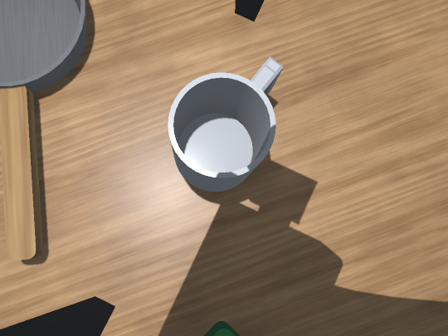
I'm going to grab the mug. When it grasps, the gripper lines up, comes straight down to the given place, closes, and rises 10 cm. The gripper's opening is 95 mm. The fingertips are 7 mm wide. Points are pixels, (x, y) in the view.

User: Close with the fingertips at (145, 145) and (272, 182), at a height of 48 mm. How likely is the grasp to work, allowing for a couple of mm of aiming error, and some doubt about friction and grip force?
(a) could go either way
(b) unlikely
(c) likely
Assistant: a
